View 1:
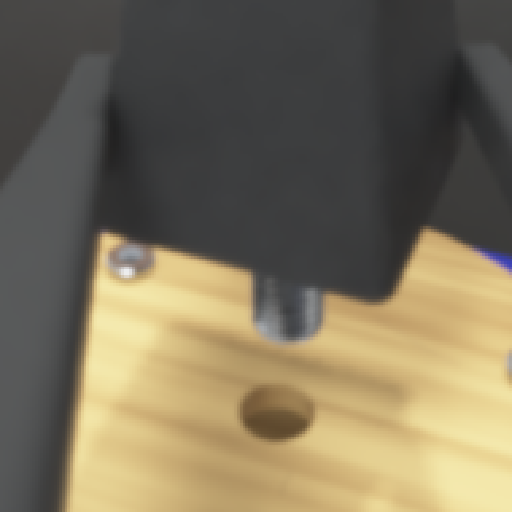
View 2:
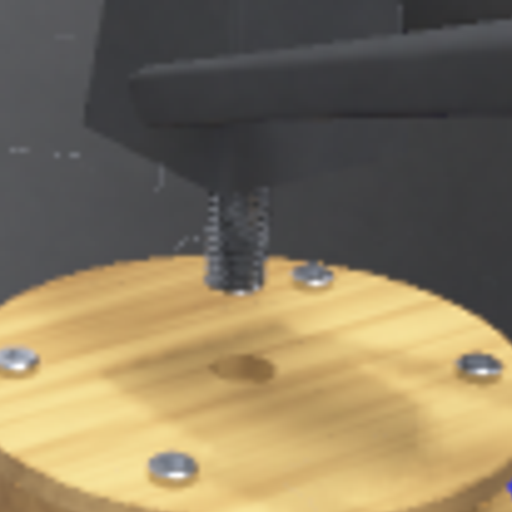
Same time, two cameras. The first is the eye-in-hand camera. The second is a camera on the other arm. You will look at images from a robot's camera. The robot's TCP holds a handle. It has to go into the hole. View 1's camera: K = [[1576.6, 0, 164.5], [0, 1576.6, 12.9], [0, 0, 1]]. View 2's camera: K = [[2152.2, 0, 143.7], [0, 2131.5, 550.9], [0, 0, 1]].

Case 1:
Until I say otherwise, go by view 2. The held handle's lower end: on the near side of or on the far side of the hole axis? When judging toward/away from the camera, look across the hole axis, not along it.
Far side
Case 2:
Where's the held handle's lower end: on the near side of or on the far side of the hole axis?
Far side
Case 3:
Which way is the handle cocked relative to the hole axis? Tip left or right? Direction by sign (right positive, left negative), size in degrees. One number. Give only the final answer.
0
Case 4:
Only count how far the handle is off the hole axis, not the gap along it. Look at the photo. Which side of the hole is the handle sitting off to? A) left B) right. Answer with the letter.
A
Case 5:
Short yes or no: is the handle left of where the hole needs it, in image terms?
Yes
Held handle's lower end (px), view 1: (287,321)
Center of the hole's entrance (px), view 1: (276,412)
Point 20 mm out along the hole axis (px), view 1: (276,275)
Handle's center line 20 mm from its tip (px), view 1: (288,175)
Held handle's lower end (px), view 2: (234,283)
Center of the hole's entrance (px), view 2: (243,369)
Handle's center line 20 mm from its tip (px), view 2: (244,135)
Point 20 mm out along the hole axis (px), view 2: (253,225)
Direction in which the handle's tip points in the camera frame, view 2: [-0.04, 0.85, 0.52]
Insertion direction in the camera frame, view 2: [-0.03, 0.85, 0.52]
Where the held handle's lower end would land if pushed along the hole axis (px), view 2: (230,359)
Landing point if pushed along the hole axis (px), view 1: (287,393)
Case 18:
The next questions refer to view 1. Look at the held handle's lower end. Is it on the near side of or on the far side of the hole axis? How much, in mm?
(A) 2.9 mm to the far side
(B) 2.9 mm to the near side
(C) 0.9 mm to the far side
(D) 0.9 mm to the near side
A
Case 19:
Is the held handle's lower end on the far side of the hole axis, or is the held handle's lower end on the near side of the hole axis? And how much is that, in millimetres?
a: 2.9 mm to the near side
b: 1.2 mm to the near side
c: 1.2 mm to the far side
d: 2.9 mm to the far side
d
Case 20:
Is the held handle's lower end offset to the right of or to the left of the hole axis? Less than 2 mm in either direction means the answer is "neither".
neither
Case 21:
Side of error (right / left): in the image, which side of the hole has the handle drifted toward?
Right
